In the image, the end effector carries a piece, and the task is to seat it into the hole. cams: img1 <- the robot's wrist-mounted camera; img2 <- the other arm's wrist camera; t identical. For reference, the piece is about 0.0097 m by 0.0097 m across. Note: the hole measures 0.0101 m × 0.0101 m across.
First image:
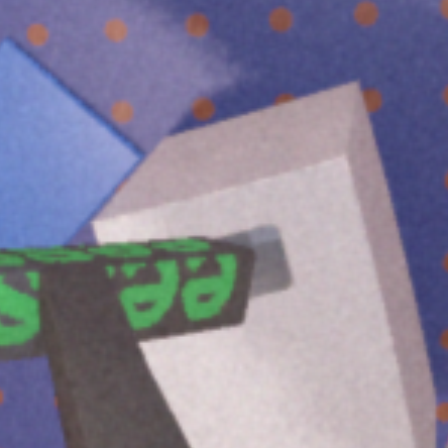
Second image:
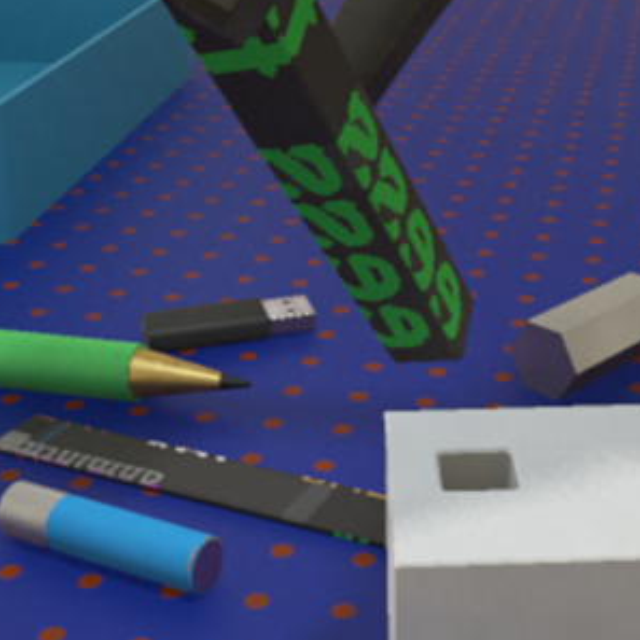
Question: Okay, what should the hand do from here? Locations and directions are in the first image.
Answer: Tilt the piece's back end 34° right, pivoting on its tip. Turn it 19° counterclockwise, as seen from its back end. Move the piece 3.1 mm right and 5.1 mm to the far side. Then slide it straight in.

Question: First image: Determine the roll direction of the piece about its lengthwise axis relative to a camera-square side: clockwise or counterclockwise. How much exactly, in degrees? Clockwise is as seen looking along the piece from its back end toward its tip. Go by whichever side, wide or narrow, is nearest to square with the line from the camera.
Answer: 18° clockwise
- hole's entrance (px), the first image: (251,265)
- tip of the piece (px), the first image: (220,280)
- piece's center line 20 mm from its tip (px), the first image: (103,294)
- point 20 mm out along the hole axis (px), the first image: (228,322)
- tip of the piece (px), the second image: (433,329)
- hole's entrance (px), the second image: (477,468)
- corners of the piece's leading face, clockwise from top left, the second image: (404,300), (475,295), (463,360), (390,363)
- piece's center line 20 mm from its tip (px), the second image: (376,232)
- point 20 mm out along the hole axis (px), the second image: (480,332)
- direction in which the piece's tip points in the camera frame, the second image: [0.34, 0.56, 0.75]
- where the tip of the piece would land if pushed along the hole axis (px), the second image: (433,468)
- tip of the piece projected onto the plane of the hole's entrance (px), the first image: (244,226)
